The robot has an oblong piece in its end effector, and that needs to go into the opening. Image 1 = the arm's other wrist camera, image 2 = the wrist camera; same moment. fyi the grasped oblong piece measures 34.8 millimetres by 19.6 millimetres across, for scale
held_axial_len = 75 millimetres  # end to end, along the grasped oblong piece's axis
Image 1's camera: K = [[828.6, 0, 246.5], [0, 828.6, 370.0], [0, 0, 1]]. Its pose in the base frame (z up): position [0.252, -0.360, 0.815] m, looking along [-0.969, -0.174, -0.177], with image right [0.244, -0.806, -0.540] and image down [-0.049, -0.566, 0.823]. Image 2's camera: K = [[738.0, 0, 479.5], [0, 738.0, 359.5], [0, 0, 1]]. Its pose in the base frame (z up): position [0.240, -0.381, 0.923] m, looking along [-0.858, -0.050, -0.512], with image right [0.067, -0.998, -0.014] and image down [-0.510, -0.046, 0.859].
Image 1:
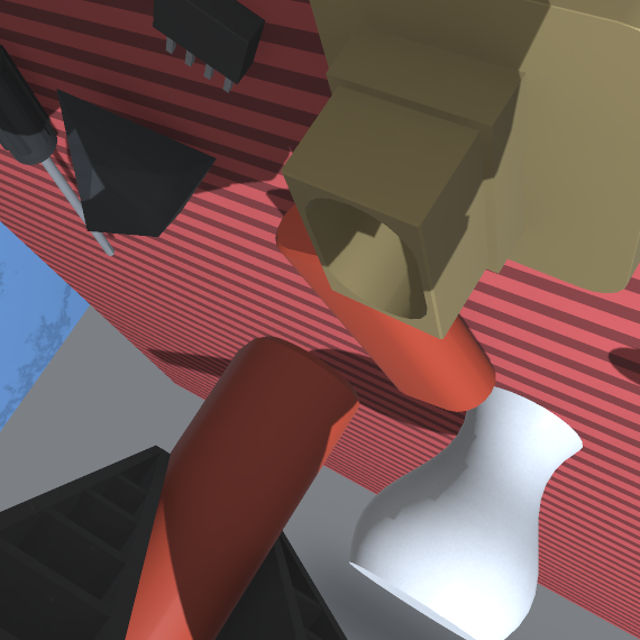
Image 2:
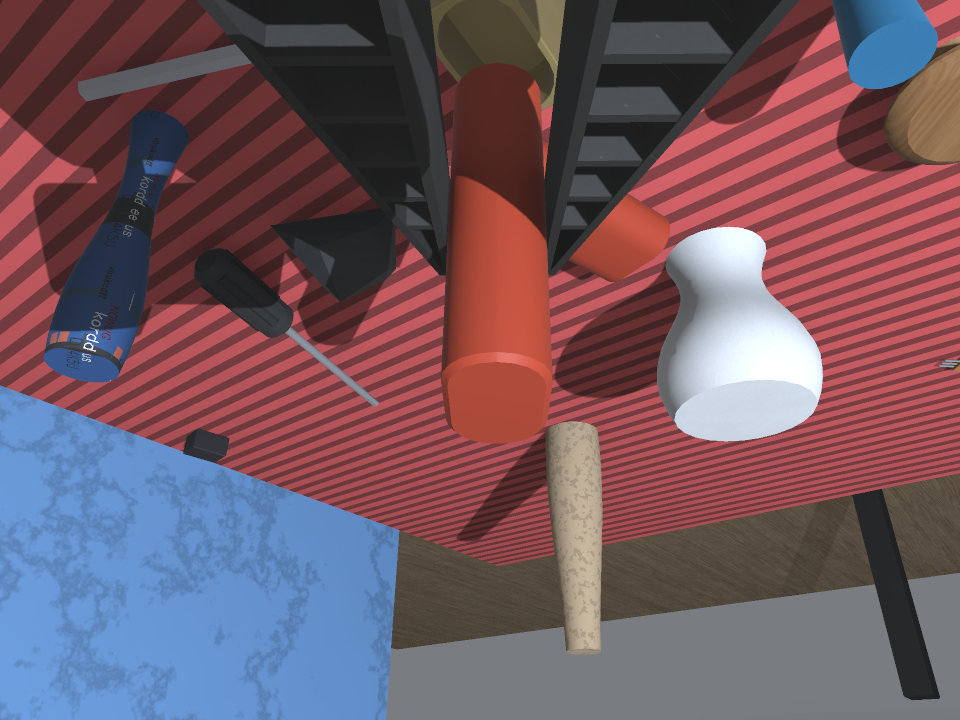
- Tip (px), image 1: (298, 372)
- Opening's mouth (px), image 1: (367, 263)
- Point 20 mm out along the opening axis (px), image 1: (306, 359)
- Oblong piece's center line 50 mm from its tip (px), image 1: (128, 636)
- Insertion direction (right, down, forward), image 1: [0.54, -0.82, 0.18]
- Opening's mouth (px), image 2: (497, 60)
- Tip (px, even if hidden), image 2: (497, 123)
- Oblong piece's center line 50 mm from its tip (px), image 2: (496, 295)
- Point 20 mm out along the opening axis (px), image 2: (497, 115)
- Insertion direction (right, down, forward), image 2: [0.01, -0.86, 0.51]
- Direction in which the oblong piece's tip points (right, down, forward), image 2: [0.01, -0.86, 0.51]
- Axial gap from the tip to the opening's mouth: 23 mm
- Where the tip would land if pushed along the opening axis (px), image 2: (497, 60)
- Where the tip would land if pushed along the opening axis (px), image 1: (367, 263)
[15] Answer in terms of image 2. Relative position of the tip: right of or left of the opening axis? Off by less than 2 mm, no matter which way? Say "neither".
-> neither
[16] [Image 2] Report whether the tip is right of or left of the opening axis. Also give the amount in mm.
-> 0 mm
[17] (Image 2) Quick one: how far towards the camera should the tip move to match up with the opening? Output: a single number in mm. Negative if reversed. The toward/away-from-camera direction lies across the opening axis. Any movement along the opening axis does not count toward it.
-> 0
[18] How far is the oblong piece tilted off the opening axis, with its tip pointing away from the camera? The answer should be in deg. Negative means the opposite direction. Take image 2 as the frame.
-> 0
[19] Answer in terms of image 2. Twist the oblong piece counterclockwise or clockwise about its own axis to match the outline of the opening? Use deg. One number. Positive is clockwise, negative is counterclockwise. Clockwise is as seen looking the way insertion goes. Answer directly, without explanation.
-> -32
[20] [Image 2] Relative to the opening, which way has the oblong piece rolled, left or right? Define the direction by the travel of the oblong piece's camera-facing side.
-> Right
